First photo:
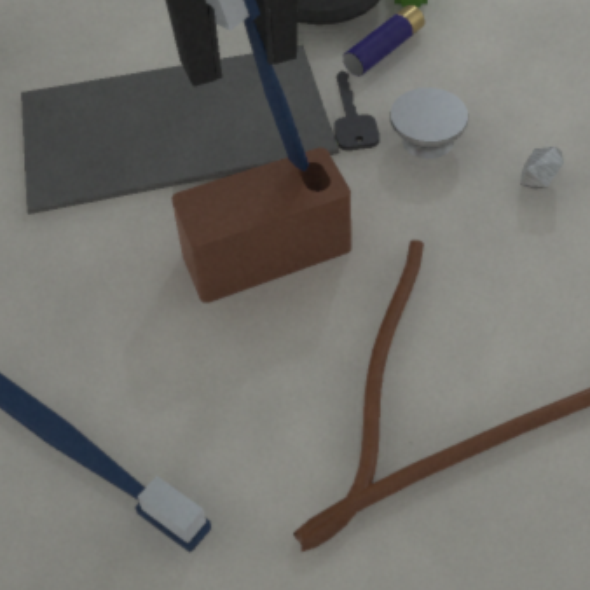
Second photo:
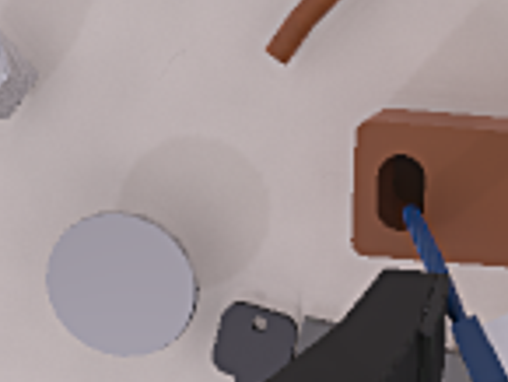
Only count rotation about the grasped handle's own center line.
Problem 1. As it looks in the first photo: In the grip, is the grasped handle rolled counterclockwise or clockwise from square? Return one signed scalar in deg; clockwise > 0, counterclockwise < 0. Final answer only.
-25.0
